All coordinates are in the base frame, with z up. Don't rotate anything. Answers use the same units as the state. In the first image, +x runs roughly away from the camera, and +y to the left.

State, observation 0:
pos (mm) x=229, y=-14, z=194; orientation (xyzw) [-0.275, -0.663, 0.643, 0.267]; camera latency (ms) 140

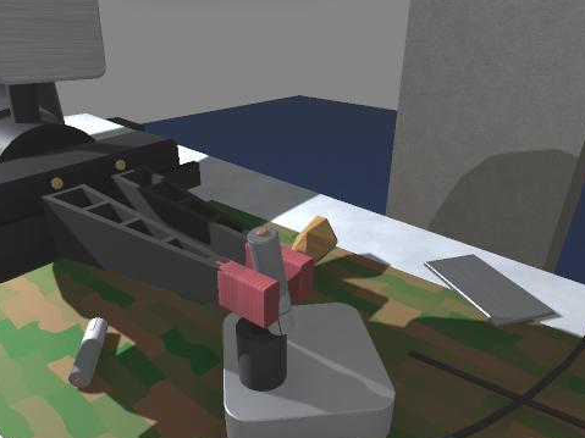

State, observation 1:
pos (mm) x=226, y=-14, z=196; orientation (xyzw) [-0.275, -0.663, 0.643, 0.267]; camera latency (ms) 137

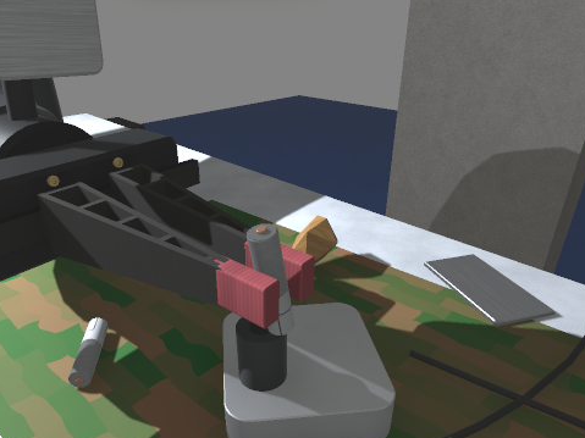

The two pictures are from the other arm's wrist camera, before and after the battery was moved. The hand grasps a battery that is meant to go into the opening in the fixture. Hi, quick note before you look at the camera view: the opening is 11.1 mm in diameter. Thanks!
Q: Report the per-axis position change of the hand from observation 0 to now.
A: x=-3, y=0, z=2
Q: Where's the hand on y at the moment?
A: -14 mm
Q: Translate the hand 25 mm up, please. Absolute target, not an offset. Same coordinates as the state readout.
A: x=226, y=-14, z=221
